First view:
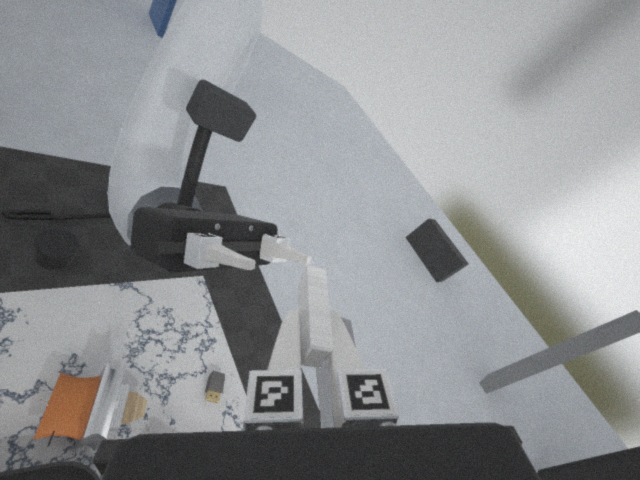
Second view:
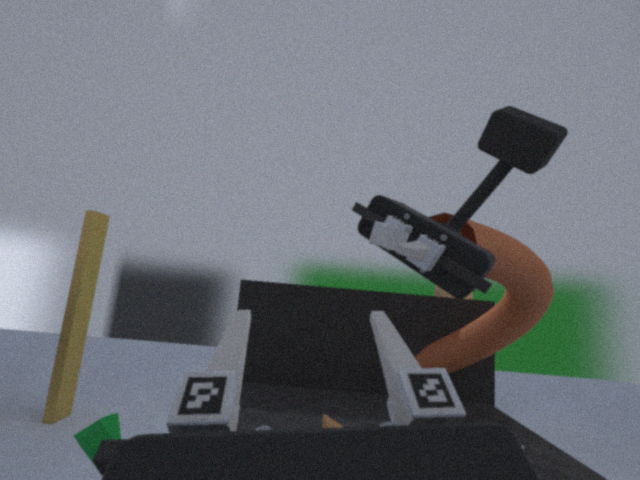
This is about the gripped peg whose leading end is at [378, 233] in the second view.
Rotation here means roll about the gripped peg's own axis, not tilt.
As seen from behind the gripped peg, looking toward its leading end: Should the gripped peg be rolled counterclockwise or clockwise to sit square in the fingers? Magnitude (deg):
Counterclockwise, 16°
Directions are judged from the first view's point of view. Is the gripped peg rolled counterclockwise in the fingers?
No
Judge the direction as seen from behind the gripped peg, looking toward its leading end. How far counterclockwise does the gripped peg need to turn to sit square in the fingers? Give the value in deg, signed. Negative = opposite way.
16
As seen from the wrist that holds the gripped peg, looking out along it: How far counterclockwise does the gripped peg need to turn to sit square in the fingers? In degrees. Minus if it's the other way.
16
